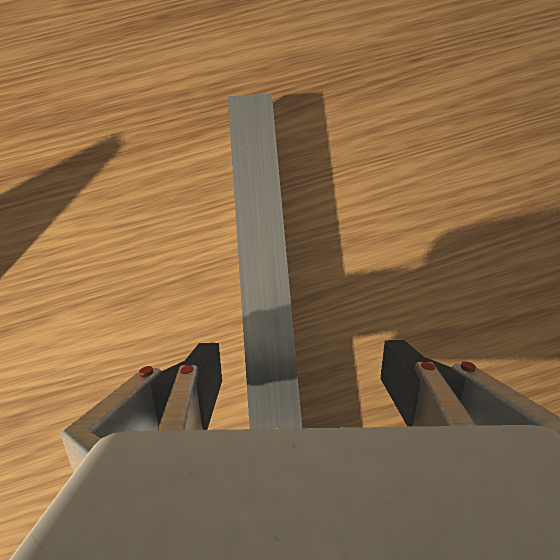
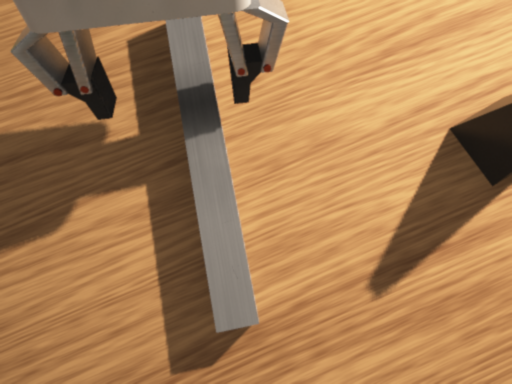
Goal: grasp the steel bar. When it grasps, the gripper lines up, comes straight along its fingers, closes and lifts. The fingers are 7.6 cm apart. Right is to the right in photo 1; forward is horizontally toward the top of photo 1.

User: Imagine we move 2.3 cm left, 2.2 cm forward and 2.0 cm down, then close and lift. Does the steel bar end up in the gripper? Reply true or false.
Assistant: true

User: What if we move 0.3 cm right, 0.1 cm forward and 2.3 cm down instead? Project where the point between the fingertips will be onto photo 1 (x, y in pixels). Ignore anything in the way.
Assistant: [303, 352]
